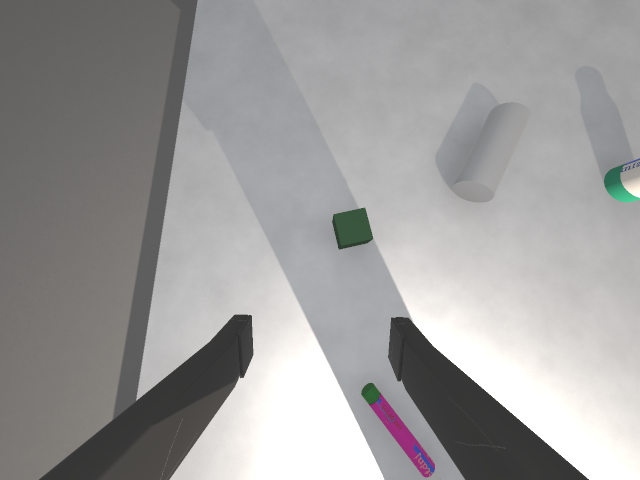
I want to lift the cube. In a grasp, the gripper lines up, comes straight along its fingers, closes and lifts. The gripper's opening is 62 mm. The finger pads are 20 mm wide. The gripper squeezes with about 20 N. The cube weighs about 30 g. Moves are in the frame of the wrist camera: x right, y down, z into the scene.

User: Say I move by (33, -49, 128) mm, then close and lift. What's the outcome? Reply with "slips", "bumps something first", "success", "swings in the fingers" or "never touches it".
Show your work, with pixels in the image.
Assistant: Open fingertips: (322, 233) and (384, 234)
Their height above the table: 27 mm
Way in: clear.
The fingers overlap it by 9 mm from their tips.
Width at the pads: 36 mm
Once gripped, the pads press on it about 5° from head-on.
Weight: about 30 g
Center of mass: (351, 229)
The pads can hold that.
Answer: success

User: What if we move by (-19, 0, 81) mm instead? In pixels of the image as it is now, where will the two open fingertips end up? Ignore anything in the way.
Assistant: (258, 294) and (335, 295)

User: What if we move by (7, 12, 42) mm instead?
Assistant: (282, 327) and (381, 328)

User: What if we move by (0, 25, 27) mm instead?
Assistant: (266, 360) and (375, 362)

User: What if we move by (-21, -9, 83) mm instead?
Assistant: (255, 282) and (333, 283)

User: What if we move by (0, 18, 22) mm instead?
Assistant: (263, 351) and (377, 353)

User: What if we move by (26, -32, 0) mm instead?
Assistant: (310, 263) and (447, 265)

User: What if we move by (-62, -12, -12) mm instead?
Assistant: (89, 316) and (242, 319)
